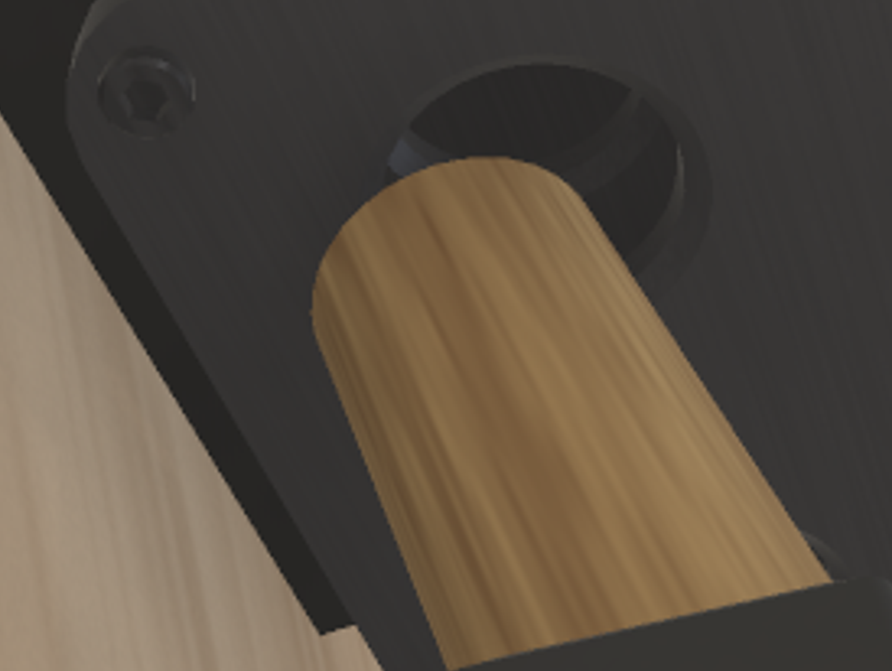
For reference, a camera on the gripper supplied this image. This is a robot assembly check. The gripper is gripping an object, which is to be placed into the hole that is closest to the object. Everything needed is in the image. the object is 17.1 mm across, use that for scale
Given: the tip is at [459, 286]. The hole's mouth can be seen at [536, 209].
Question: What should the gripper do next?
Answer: Tilt the object's tail end 13.6° to the left, pivoting on its tip. Shift the object 5.0 mm to the right and 0.8 mm nearer to the camera. Then guide it straight in.
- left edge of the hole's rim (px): [384, 230]
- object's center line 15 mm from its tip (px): [547, 456]
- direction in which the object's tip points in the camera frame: [-0.35, -0.52, 0.78]
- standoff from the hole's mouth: 5.4 mm
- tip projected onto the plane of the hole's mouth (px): [453, 231]
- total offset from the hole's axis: 5.1 mm
